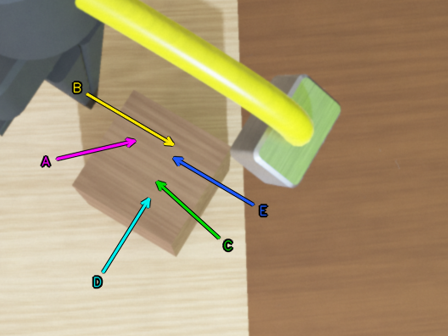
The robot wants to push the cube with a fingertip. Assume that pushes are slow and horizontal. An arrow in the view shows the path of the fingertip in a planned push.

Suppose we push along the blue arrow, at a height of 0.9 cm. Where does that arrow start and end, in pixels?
From [252, 204] to [174, 158]

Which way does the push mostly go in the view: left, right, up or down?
left

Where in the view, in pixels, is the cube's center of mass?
[155, 177]

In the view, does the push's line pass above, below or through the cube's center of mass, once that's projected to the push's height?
Above it

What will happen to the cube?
It slides, and turns counterclockwise by about 25° (seen from above).
